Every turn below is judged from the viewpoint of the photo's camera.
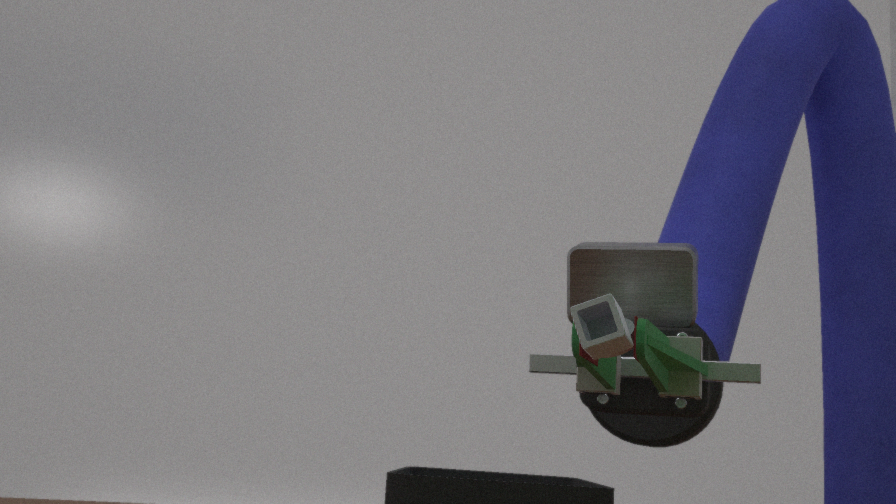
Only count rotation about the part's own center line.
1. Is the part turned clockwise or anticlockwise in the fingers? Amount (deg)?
Anticlockwise, 21°
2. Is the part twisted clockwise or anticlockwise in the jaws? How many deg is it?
Anticlockwise, 21°
